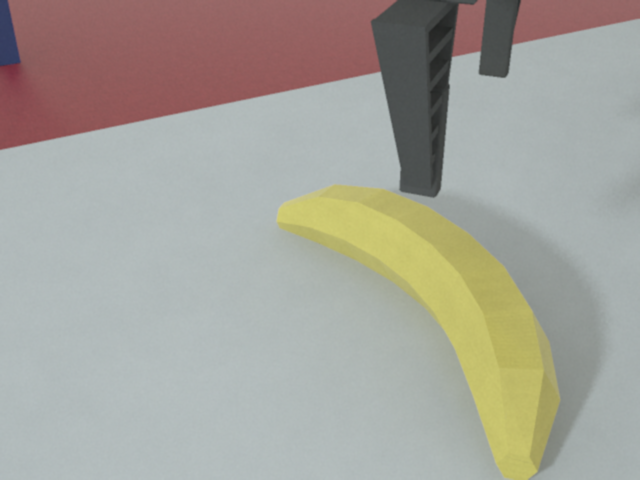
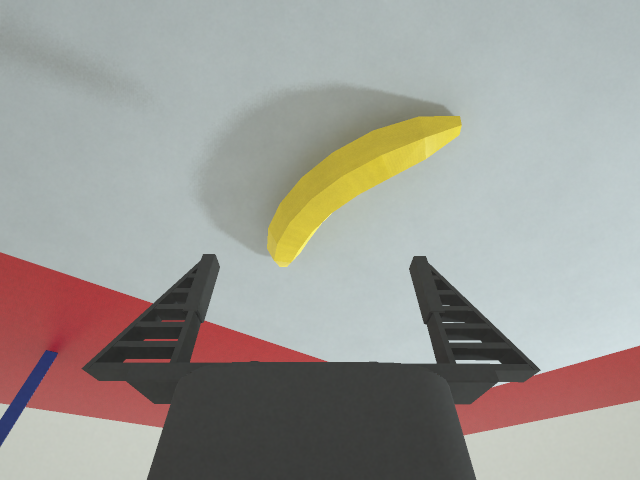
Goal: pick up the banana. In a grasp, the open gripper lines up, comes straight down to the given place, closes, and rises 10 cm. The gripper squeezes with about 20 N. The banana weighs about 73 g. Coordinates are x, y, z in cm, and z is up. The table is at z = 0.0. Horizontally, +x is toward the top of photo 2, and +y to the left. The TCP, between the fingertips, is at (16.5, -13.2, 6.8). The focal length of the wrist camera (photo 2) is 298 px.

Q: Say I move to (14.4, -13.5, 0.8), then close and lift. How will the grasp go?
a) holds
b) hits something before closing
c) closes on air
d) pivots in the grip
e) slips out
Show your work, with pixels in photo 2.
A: Open fingertips: (251, 211) and (389, 213)
Their height above the table: 0.8 cm
Way in: clear.
The fingers overlap it by 1.9 cm from their tips.
Width at the pads: 3.6 cm
Once gripped, the pads press on it about 10° from head-on.
Weight: about 73 g
Center of mass: (329, 197), 2.2 cm horizontally from the middle of where it's gripped
The pads can hold that.
Answer: a
